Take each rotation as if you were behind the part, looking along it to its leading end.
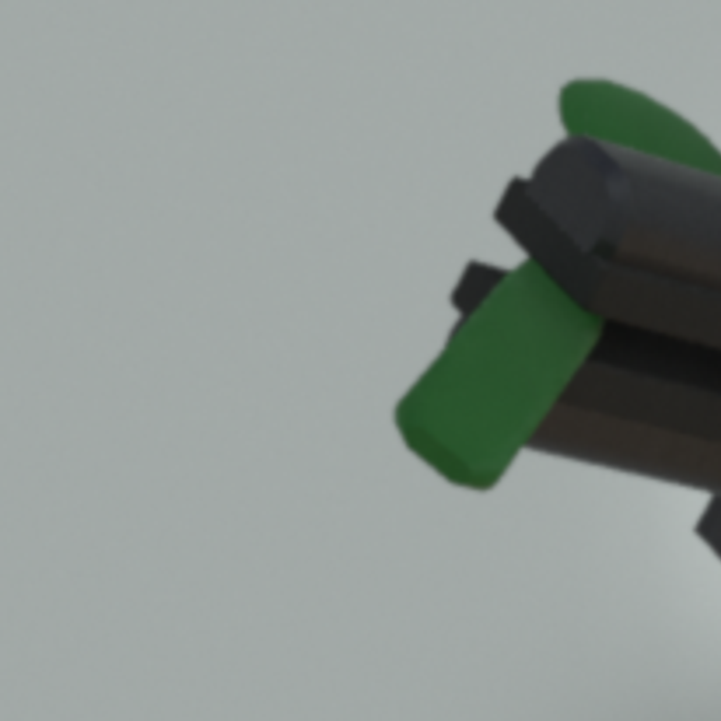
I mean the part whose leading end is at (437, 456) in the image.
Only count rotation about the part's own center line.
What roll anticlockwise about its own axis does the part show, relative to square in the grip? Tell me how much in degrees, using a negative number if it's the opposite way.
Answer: 11
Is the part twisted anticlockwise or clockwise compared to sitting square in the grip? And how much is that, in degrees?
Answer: 11 degrees anticlockwise
